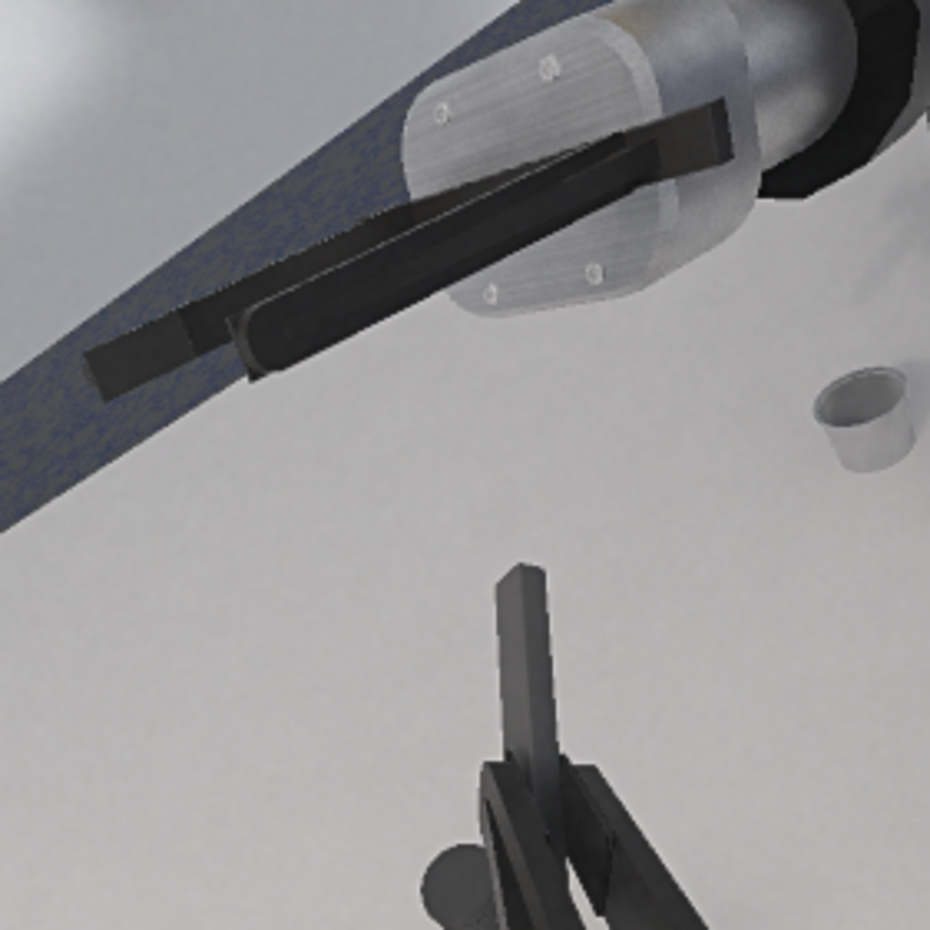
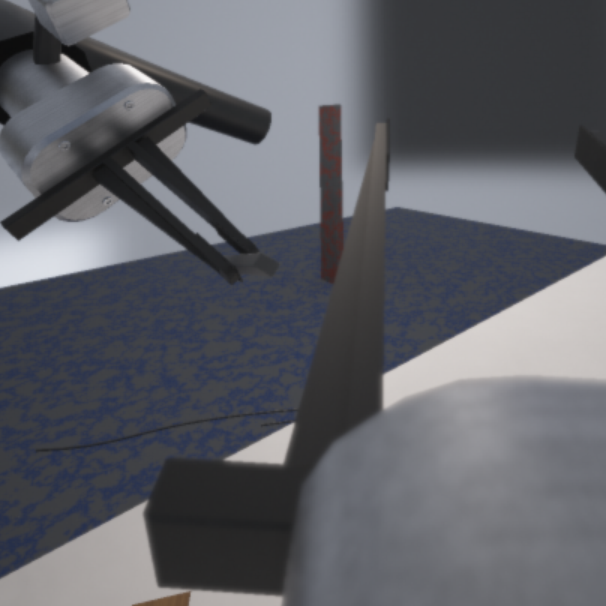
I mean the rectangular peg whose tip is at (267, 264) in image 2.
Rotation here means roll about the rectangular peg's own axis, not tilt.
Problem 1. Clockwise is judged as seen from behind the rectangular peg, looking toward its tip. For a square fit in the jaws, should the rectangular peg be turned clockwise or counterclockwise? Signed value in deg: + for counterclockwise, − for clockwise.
18.6

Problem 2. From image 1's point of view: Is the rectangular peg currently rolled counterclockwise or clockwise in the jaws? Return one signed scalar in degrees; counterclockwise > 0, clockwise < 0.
-18.6

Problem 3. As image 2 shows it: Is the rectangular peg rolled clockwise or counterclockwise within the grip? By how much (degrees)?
18.6° counterclockwise

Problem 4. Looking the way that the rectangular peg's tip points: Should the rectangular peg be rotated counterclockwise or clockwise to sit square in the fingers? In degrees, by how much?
18.6° counterclockwise

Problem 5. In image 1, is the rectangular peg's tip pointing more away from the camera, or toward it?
away
